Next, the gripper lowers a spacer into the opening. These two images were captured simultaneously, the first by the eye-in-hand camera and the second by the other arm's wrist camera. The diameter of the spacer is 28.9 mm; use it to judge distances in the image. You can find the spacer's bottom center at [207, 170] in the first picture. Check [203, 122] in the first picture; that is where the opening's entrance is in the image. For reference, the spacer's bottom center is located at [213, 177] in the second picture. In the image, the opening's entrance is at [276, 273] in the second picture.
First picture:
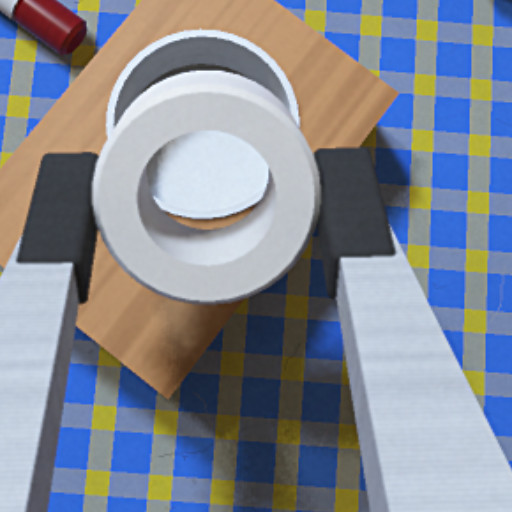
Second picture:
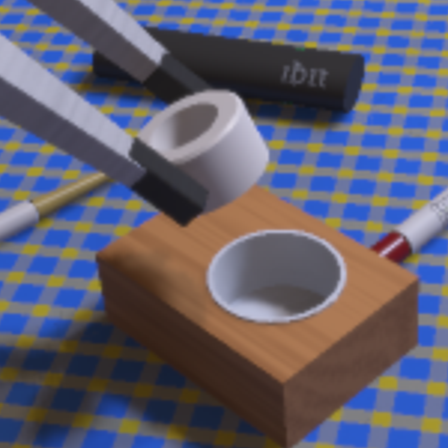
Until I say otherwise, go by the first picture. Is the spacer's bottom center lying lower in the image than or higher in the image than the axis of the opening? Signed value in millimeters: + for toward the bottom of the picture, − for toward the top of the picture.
13.5
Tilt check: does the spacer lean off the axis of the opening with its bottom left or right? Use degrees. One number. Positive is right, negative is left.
1
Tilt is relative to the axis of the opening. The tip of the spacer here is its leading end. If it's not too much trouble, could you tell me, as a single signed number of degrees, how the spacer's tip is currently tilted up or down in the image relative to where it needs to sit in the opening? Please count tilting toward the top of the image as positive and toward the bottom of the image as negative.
+22°
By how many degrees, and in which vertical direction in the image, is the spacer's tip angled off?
22° up
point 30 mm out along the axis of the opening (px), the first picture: [203, 80]
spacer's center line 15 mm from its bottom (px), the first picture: [206, 197]
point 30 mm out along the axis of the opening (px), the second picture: [270, 178]
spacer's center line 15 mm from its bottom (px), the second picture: [185, 128]
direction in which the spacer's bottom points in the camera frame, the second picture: [0.42, 0.75, 0.50]
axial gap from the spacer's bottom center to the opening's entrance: 30.3 mm
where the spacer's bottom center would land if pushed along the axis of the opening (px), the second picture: [223, 272]
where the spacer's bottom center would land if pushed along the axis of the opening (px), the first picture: [206, 196]
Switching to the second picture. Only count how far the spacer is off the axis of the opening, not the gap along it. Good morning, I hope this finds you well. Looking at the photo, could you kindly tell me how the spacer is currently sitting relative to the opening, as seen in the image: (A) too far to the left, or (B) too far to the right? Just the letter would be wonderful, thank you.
A
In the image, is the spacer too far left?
Yes
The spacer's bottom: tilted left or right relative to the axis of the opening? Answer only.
right
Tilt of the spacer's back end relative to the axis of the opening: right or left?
left
